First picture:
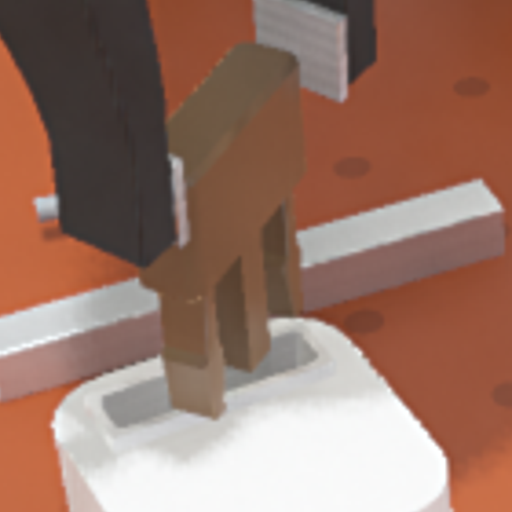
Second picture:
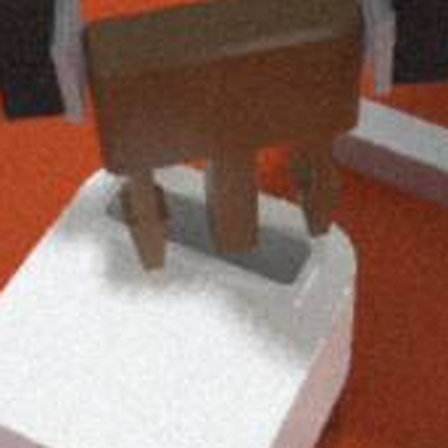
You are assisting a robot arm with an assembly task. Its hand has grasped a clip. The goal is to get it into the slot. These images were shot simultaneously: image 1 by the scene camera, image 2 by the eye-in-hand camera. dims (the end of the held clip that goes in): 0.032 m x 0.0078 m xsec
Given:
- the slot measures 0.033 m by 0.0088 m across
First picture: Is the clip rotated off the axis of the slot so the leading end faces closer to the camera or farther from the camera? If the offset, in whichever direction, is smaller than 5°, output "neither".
neither
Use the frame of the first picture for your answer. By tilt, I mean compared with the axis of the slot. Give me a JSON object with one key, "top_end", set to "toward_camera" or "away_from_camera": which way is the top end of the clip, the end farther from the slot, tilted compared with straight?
{"top_end": "toward_camera"}
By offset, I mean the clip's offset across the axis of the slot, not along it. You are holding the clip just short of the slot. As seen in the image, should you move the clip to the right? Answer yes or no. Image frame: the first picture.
No
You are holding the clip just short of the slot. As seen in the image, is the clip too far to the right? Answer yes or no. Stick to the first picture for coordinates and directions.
Yes
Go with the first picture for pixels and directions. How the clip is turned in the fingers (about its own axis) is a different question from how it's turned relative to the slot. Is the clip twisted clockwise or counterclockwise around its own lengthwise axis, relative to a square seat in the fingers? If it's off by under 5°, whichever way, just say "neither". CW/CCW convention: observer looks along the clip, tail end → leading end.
counterclockwise
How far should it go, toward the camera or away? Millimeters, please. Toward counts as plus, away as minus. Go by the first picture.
+1 mm
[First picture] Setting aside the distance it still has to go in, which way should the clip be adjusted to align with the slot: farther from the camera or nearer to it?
Nearer
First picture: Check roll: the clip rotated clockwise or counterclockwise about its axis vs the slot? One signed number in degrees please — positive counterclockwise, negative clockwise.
39
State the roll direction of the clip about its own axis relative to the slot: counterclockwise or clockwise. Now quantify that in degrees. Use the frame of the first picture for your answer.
counterclockwise, 39°
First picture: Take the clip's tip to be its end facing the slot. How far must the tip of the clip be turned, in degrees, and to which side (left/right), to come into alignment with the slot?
2 degrees, right
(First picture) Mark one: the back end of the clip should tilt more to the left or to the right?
left
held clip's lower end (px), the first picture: [238, 357]
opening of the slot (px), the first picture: [209, 378]
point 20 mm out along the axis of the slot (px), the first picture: [193, 270]
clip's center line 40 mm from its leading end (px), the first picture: [215, 135]
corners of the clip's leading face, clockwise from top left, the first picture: [258, 296], [304, 308], [217, 421], [170, 408]
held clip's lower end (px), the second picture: [232, 232]
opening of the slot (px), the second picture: [206, 229]
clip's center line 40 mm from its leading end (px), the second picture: [223, 46]
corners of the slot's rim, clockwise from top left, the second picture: [128, 176], [315, 245], [292, 288], [100, 214]
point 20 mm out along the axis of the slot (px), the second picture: [200, 141]
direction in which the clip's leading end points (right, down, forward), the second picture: [0.04, 0.72, 0.70]
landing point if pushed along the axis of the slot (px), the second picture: [232, 242]
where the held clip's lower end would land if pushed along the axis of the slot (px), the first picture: [240, 370]
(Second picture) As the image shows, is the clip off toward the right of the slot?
Yes
